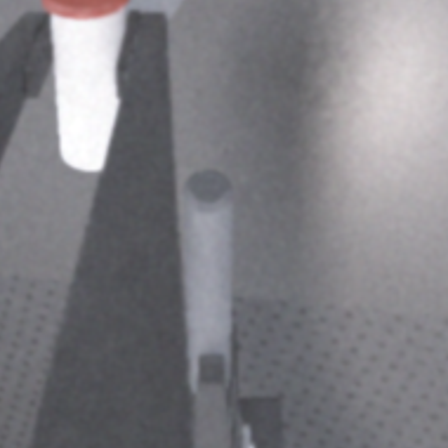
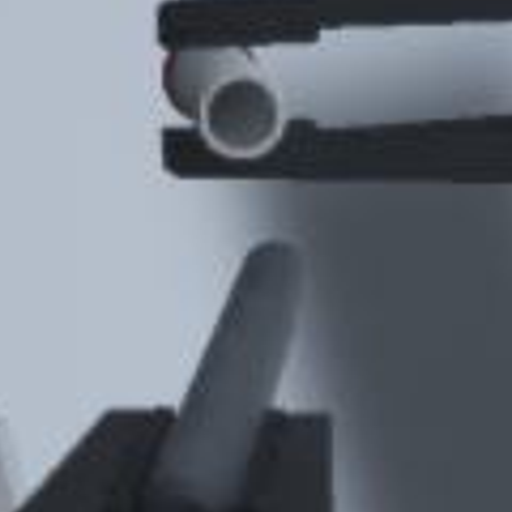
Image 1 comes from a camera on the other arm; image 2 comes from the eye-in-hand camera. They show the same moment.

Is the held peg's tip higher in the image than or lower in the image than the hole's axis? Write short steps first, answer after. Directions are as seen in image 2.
Tip at (276, 270), hole at (242, 115)
Gap along the axis ≈ 6.0 mm
Pushed straight in, it lands at (268, 259)
Its miss has a component of 145.3 px toward the bottom of the picture
Scale that way ≈ 6.62 px/mm
Offset = 145.3 / 6.62 = 21.9 mm
So: Lower
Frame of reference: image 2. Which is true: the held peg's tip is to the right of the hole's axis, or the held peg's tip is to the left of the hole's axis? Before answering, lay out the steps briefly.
Tip at (276, 270), hole at (242, 115)
Gap along the axis ≈ 6.0 mm
Pushed straight in, it lands at (268, 259)
Its miss has a component of 23.3 px to the right
Scale that way ≈ 6.77 px/mm
Offset = 23.3 / 6.77 = 3.4 mm
So: Right
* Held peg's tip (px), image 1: (208, 186)
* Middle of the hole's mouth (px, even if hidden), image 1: (95, 149)
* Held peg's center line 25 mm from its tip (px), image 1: (208, 258)
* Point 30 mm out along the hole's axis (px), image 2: (280, 161)
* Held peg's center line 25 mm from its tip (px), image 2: (255, 328)
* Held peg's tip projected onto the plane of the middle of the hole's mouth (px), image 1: (208, 160)
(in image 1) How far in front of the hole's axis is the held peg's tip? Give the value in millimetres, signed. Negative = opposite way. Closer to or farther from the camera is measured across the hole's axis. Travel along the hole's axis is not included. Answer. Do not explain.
5.4
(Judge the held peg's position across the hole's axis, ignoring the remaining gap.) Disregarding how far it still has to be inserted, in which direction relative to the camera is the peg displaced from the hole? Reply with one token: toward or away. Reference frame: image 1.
toward
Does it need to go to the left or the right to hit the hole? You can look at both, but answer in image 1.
left
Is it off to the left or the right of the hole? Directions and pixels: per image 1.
right
